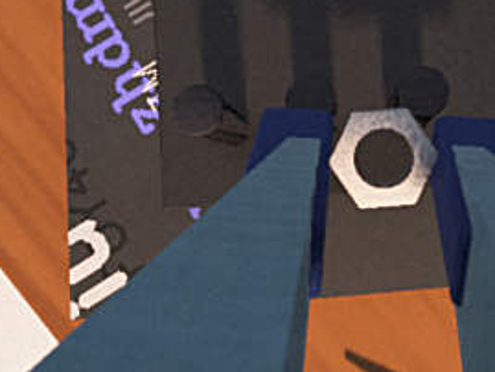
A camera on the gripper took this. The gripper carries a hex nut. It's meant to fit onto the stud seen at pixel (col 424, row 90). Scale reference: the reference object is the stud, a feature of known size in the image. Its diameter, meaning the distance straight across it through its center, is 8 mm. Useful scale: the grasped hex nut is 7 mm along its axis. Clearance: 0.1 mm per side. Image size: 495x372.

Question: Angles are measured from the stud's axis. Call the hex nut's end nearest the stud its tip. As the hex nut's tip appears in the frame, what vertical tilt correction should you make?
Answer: Tip tilted down
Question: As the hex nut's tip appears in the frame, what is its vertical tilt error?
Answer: Tip tilted up
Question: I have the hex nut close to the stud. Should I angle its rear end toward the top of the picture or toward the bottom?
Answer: Top
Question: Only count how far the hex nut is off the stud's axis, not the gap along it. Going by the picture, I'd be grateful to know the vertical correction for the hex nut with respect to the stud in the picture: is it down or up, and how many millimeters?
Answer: Up, 9.6 mm
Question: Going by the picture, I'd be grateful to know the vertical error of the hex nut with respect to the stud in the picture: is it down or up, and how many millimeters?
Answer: Down, 9.6 mm
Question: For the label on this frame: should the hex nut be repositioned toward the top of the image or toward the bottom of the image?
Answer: Top
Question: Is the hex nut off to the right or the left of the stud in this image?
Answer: The left
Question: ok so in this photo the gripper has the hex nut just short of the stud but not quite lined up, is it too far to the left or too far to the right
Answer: too far to the left
